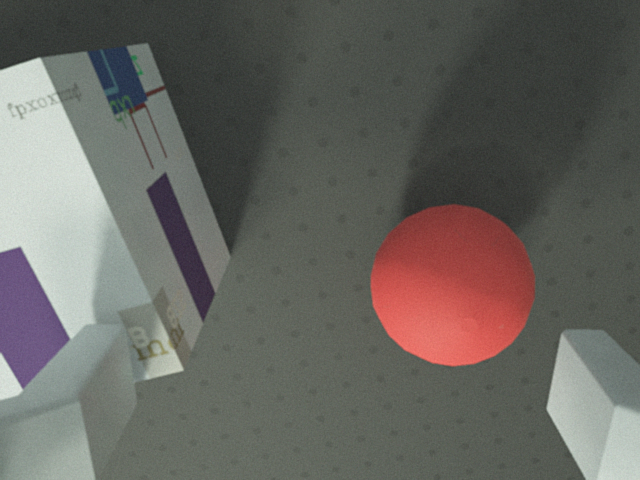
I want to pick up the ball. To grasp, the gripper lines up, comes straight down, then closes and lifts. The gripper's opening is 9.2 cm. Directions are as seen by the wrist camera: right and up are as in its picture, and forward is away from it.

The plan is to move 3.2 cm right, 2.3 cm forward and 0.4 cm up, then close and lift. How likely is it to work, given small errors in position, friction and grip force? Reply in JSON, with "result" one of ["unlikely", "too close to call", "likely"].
{"result": "unlikely"}

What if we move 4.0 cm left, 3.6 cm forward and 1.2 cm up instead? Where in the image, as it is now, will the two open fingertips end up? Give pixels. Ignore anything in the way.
[33, 294] and [357, 298]

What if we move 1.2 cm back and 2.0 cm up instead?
[110, 282] and [580, 286]
